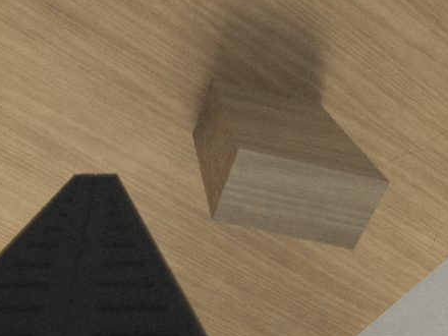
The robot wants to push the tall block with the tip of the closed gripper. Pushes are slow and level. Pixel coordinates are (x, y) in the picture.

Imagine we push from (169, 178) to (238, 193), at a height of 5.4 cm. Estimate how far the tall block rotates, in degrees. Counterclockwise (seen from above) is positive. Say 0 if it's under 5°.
20
